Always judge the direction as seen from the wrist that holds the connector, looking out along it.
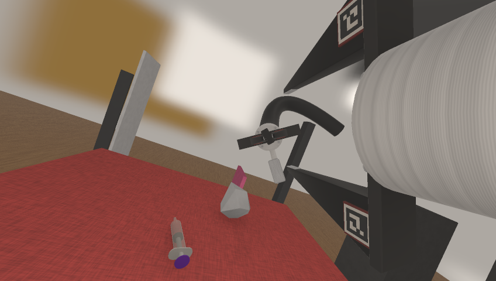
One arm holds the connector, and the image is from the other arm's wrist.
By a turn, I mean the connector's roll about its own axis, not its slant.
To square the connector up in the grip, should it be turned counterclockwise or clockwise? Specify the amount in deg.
15° counterclockwise
